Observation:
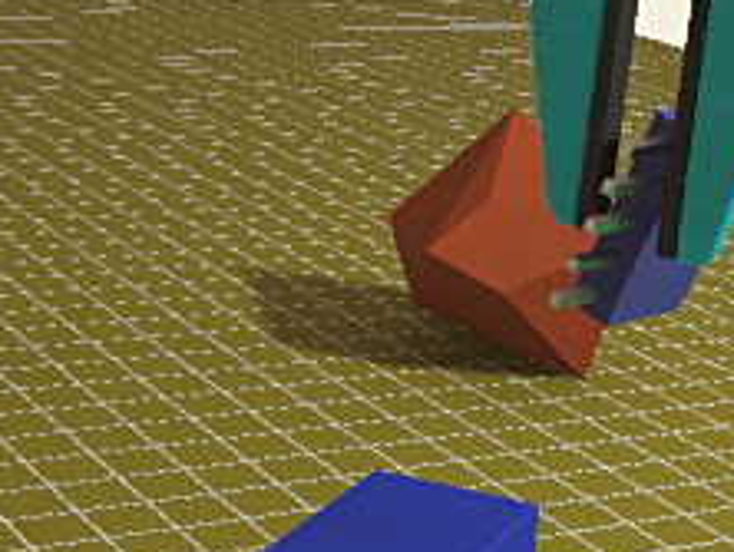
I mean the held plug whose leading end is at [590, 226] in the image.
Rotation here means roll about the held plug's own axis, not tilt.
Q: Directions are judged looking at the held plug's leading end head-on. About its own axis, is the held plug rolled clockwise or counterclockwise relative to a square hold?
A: clockwise
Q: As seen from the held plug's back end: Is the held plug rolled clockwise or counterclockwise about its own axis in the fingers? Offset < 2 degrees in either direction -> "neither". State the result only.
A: counterclockwise
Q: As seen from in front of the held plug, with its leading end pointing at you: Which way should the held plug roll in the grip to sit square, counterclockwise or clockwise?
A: counterclockwise
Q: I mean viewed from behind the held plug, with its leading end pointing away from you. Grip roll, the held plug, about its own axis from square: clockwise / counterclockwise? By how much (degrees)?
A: 15 degrees counterclockwise
